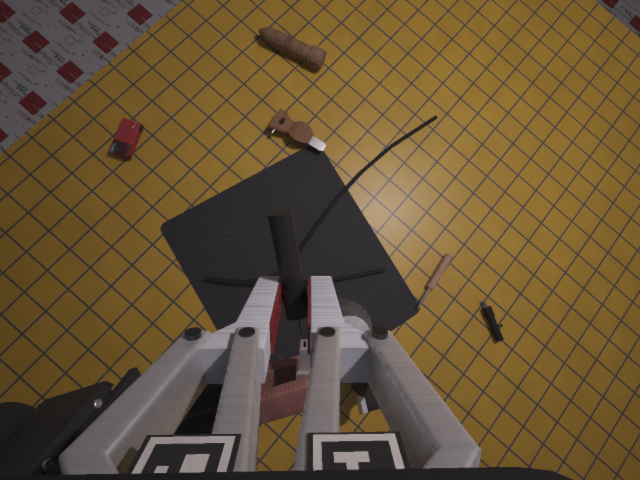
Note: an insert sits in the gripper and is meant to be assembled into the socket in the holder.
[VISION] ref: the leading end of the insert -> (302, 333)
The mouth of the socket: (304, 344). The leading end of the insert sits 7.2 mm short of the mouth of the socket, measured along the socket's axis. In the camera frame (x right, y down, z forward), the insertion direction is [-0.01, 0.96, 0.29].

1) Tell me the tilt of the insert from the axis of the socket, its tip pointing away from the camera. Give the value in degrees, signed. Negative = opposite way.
0

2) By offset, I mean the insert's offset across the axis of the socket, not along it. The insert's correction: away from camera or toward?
Away from the camera.

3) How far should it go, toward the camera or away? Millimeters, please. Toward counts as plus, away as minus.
-2 mm

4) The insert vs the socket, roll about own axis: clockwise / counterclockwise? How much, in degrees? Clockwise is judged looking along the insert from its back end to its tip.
Can't tell exactly from this view: probably between 26° clockwise and 21° counterclockwise. A closer look or another angle would help.

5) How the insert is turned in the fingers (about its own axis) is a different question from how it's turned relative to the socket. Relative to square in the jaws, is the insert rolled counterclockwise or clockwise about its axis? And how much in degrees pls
Hard to tell from this view: somewhere between 30° clockwise and 16° counterclockwise. A closer look or another angle would help.

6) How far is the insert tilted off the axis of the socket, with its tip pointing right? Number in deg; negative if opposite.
9
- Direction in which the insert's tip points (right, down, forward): [0.14, 0.94, 0.30]
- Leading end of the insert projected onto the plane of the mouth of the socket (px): (302, 347)
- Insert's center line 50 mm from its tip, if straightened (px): (301, 222)
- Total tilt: 9°
